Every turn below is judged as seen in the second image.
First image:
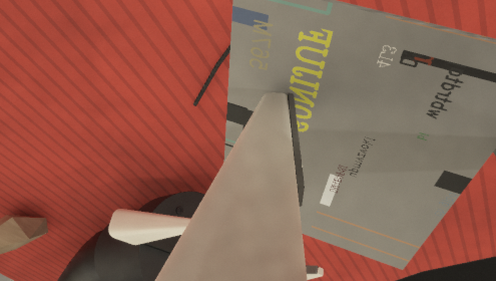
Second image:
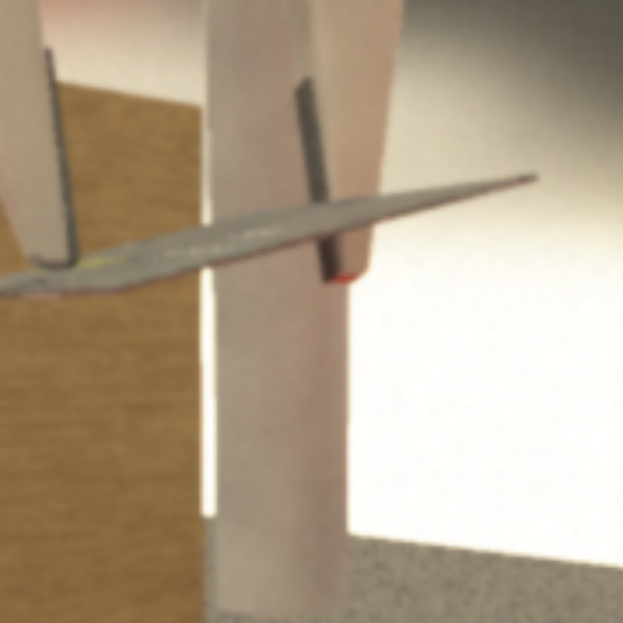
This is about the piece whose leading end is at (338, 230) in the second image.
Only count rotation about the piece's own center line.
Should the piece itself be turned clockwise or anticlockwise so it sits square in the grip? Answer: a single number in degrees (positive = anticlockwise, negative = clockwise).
-16
